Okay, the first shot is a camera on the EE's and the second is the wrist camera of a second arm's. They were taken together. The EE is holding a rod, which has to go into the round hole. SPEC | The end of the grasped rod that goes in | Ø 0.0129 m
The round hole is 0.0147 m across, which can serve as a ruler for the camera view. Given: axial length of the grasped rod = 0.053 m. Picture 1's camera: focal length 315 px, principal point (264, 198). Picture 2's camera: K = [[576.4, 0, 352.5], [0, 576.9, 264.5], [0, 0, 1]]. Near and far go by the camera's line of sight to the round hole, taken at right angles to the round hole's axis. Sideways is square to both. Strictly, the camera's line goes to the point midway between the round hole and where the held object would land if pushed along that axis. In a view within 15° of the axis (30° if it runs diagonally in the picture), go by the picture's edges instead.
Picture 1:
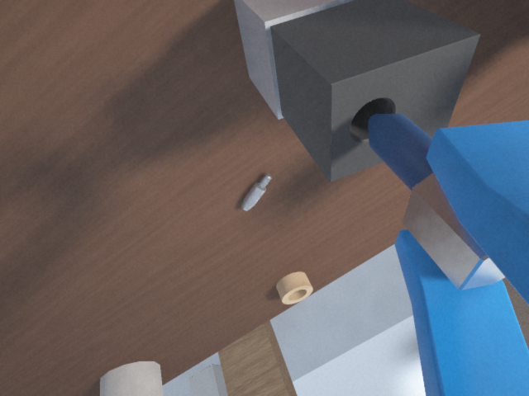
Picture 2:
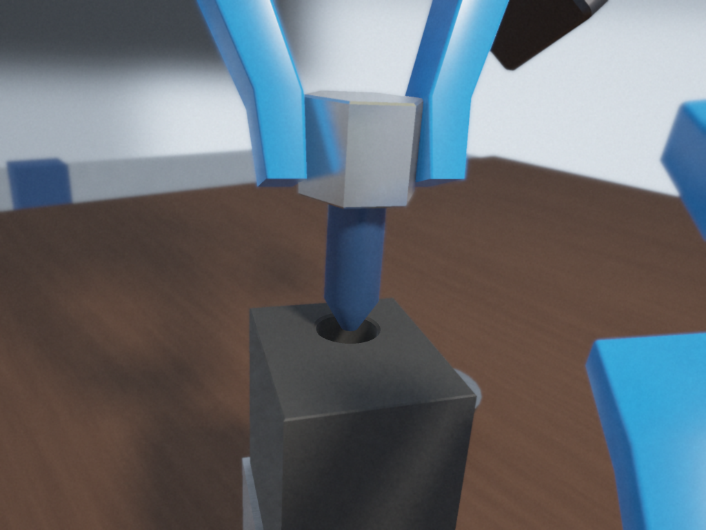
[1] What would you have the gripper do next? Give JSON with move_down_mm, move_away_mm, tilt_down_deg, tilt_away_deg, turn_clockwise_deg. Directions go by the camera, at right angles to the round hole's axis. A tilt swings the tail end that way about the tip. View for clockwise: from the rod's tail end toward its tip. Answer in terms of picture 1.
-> {"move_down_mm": 0.5, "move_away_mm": 0.2, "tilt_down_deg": 0, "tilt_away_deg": 0, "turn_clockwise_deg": 0}
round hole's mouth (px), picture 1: (372, 121)
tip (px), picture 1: (374, 119)
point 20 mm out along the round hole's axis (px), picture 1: (413, 159)
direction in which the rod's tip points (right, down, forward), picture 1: [-0.33, -0.68, 0.65]
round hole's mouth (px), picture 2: (347, 327)
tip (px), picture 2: (349, 327)
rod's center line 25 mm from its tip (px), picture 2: (356, 226)
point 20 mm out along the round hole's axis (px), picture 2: (352, 247)
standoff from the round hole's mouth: 0.2 mm
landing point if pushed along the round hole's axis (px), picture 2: (349, 327)
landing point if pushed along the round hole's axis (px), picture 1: (373, 119)
